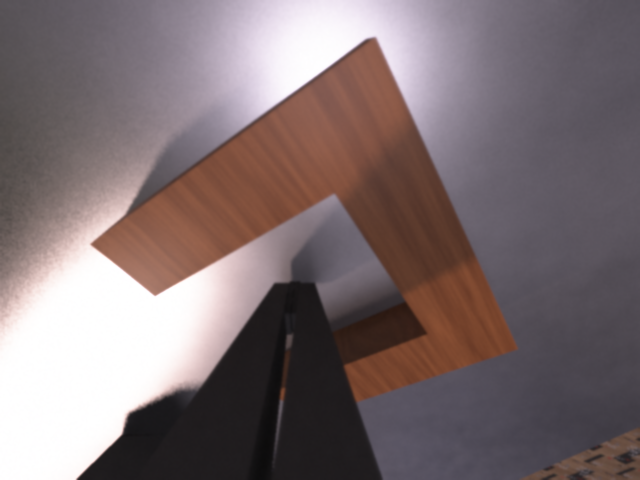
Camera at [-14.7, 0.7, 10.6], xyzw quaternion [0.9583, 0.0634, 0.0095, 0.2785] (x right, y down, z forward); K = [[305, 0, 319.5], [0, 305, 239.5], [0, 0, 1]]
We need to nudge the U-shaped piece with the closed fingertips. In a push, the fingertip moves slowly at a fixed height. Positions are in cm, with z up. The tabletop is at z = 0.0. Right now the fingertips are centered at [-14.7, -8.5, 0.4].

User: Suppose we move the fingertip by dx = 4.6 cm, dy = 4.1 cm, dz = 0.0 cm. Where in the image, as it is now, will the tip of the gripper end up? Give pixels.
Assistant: [425, 223]

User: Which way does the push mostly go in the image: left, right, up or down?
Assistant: right

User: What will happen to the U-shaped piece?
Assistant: It slides along with almost no turn.
